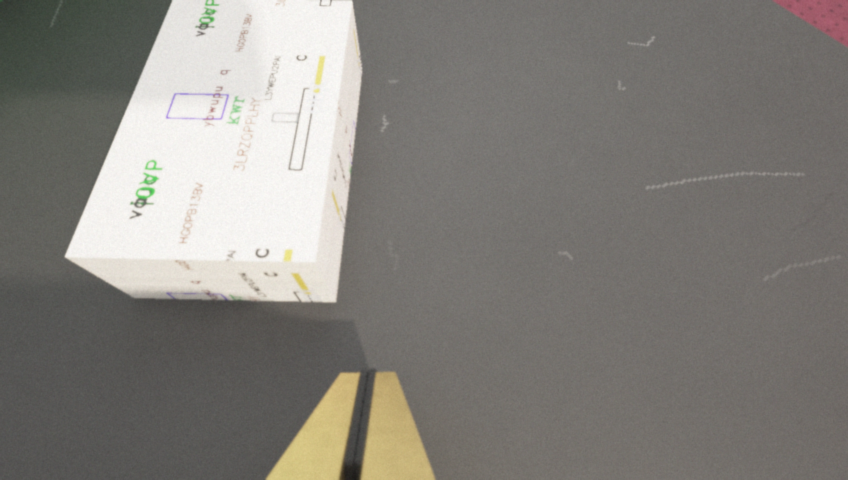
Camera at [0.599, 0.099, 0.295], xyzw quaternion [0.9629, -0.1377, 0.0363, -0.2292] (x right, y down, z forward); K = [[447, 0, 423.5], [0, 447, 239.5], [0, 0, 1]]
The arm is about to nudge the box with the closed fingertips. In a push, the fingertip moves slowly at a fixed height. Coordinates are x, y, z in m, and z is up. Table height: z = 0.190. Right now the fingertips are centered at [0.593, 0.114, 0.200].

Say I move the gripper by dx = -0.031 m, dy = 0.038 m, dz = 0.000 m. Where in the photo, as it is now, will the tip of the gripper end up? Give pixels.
[200, 267]

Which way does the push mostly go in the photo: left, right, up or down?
left

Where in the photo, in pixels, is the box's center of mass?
[249, 140]

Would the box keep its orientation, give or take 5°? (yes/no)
no
